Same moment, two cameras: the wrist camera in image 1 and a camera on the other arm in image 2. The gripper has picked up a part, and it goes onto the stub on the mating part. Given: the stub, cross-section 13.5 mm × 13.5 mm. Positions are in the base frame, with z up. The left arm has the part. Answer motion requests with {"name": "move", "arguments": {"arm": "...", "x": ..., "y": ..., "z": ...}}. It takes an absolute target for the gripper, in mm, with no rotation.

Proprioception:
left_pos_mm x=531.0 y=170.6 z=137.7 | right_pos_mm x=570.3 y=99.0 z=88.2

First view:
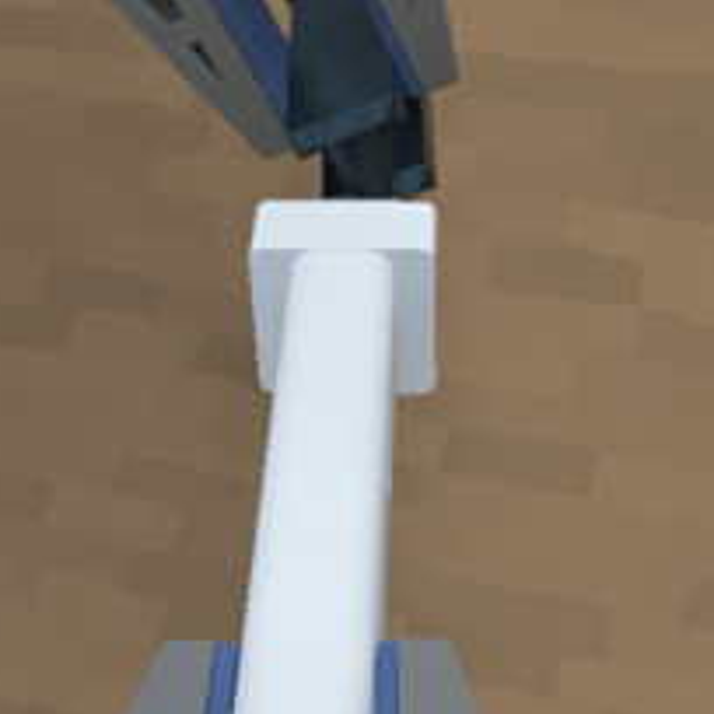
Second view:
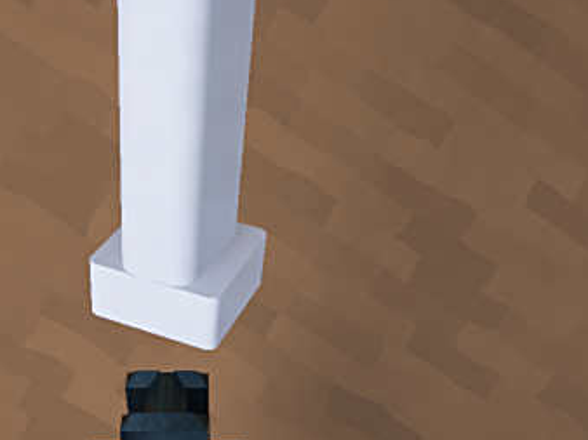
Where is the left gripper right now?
x=531.0 y=170.6 z=137.7

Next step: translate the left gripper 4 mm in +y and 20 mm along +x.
{"name": "move", "arguments": {"arm": "left", "x": 551.0, "y": 174.6, "z": 137.7}}
